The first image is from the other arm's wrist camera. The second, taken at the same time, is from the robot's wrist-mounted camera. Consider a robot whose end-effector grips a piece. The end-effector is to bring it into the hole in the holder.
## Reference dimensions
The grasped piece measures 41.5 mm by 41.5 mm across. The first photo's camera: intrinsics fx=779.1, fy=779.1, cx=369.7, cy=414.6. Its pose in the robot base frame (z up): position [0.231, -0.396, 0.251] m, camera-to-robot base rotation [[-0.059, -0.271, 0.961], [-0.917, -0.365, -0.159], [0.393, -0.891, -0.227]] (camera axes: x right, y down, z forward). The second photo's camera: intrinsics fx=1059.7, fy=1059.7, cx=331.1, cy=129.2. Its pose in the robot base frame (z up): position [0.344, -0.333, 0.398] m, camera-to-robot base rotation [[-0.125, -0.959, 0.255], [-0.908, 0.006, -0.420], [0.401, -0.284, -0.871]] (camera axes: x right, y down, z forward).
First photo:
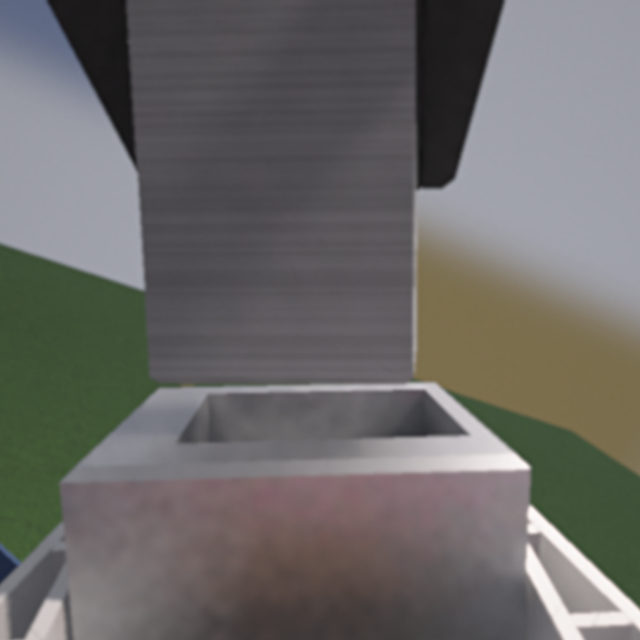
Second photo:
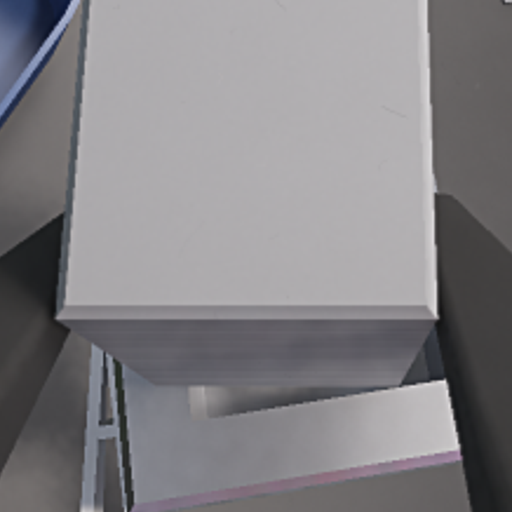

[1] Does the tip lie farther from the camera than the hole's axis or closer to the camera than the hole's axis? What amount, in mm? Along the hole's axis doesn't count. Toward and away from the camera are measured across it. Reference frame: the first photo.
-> Closer, 0.1 mm
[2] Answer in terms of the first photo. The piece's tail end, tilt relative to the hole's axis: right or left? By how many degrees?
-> 0°
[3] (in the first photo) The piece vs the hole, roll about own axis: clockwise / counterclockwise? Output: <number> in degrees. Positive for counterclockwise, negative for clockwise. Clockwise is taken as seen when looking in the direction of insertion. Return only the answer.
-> -9
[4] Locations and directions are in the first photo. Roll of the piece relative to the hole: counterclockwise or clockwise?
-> Clockwise
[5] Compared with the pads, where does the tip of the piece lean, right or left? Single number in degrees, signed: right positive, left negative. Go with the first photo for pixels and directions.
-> 0
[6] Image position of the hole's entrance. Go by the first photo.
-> (321, 411)
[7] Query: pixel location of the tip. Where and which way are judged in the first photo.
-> (300, 367)
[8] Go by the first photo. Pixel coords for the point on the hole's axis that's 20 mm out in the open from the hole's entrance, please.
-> (319, 302)
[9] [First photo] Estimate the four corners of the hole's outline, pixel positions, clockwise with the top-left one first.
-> (208, 393), (424, 388), (471, 436), (174, 443)
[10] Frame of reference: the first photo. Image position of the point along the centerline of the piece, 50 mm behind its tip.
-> (293, 74)
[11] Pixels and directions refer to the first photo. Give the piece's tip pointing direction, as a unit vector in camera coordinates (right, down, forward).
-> [0.01, 0.98, 0.20]
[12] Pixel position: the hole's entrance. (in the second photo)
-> (300, 274)
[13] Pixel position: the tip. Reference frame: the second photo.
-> (279, 268)
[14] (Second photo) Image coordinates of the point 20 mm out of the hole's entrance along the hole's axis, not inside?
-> (297, 250)
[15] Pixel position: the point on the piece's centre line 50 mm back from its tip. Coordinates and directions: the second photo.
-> (262, 190)
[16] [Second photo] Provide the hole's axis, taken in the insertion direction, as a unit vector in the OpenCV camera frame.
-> [0.00, 0.33, 0.94]
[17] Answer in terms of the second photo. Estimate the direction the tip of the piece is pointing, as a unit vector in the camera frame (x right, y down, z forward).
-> [0.00, 0.33, 0.94]
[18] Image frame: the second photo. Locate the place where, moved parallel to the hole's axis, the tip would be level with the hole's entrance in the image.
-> (281, 277)
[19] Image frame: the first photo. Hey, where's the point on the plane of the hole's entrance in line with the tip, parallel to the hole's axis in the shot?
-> (301, 412)
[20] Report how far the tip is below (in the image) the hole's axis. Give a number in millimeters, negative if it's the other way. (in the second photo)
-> 0.6
